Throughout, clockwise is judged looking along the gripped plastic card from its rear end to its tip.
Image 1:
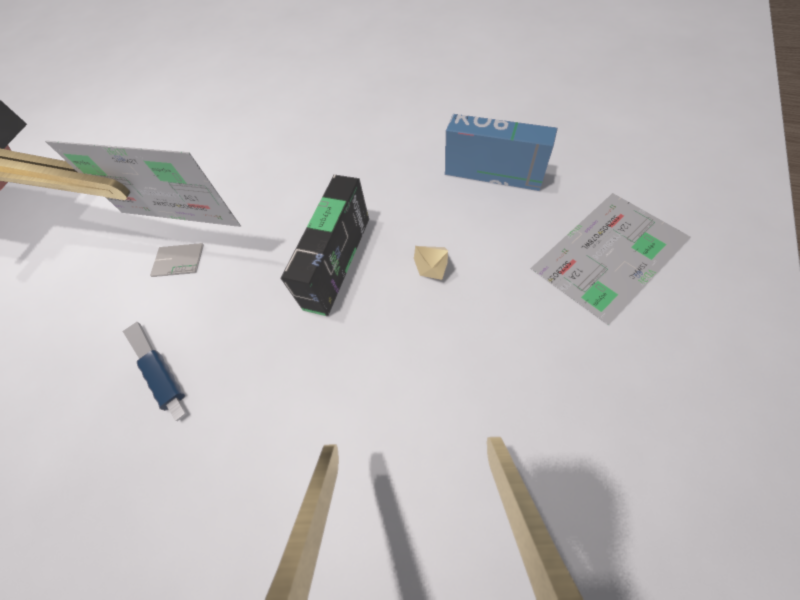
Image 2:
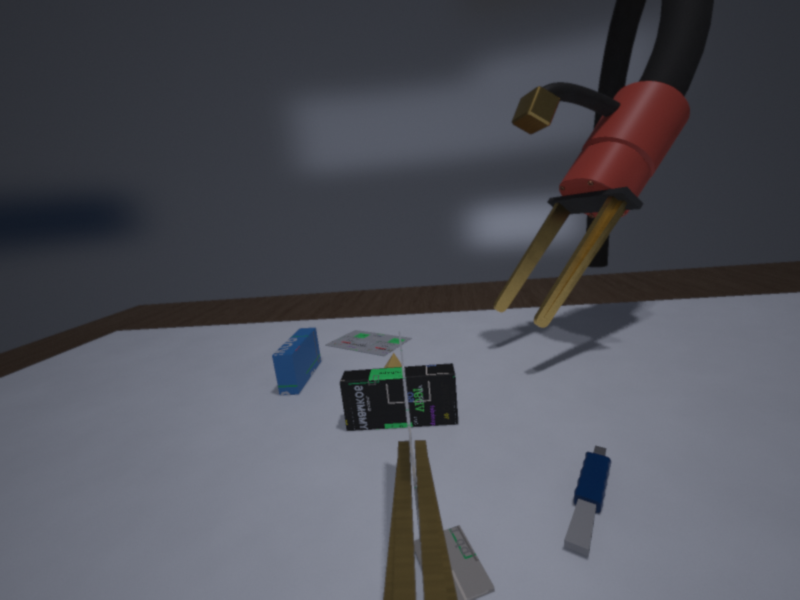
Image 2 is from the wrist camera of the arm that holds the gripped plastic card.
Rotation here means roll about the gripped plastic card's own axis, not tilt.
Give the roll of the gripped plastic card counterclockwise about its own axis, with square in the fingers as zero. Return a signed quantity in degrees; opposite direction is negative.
2
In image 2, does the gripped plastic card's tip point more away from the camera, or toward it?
away
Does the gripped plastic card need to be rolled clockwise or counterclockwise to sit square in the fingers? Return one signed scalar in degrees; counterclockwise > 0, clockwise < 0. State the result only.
-2
